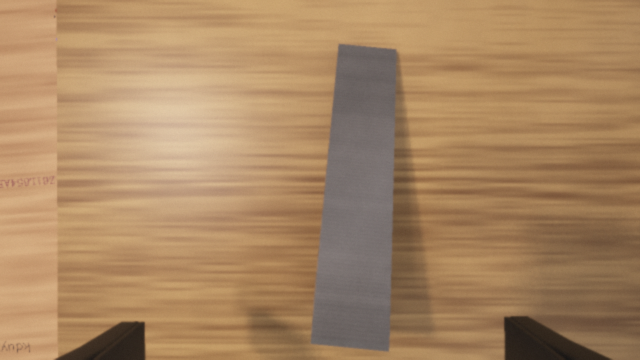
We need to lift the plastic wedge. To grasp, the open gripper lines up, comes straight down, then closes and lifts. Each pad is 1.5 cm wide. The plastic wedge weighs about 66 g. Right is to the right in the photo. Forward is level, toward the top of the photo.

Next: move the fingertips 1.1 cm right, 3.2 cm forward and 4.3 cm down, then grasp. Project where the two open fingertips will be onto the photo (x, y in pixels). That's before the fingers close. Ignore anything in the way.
(221, 221) and (480, 217)

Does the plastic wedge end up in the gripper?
Yes

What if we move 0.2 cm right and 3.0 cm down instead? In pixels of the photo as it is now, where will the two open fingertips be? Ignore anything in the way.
(187, 309) and (469, 305)

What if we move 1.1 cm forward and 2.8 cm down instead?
(181, 282) and (466, 278)

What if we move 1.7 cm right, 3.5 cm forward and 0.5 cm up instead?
(197, 230) and (575, 224)

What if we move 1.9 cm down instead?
(171, 320) and (477, 316)

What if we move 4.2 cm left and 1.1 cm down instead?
(35, 329) and (358, 325)

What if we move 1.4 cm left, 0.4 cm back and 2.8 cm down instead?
(142, 322) and (427, 319)
